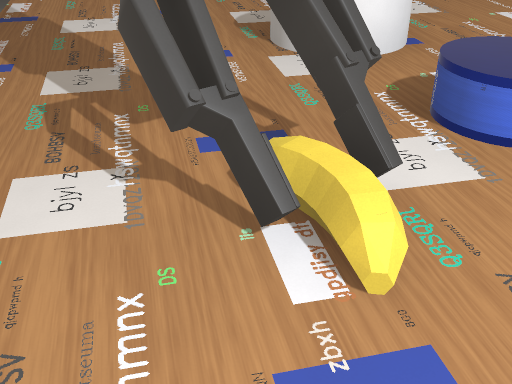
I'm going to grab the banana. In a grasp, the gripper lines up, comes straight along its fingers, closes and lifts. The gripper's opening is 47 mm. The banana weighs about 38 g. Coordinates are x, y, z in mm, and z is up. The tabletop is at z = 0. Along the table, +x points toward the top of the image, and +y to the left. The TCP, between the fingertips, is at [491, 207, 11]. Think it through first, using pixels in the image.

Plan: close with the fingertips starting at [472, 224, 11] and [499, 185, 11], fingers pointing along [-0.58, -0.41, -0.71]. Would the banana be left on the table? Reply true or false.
Open fingertips: [297, 221] and [387, 184]
Their height above the table: 11 mm
Way in: clear.
The fingers overlap it by 29 mm from their tips.
Width at the pads: 30 mm
Once gripped, the pads press on it head-on.
Weight: about 38 g
Center of mass: [325, 192]
The pads can hold that.
Answer: false
